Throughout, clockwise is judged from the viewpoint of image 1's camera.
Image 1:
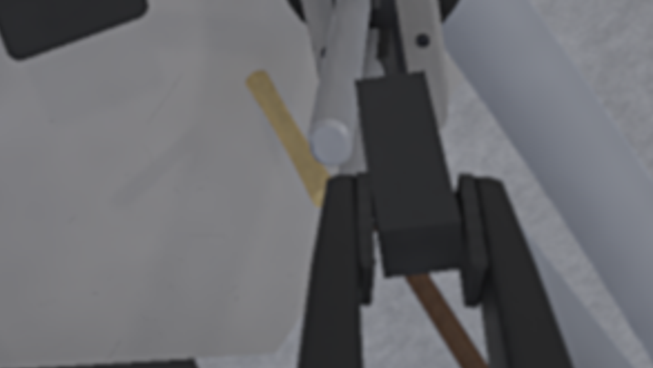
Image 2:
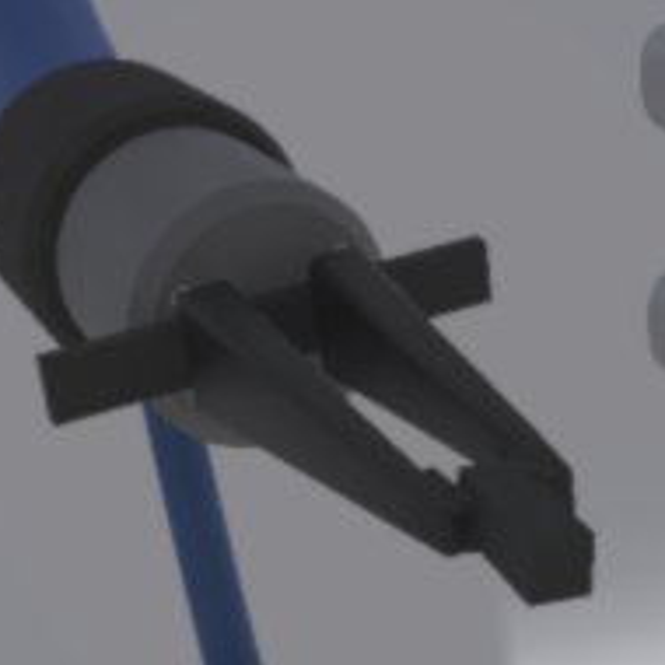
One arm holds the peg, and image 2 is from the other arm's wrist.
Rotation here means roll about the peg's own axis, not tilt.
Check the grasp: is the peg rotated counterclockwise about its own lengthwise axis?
Yes
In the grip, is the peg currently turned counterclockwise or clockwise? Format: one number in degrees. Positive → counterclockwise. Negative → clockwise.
7
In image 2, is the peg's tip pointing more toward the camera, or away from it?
Toward
